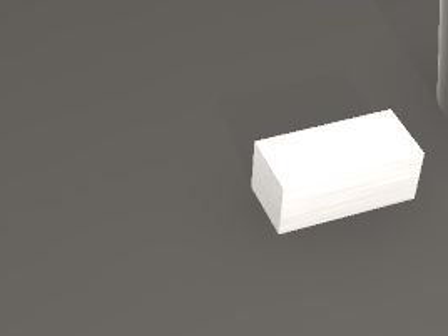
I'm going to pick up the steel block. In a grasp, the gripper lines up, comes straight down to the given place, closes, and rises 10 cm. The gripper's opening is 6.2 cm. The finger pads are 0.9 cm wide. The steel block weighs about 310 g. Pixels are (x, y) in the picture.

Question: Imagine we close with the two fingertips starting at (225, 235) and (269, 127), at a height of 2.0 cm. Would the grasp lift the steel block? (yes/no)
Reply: no
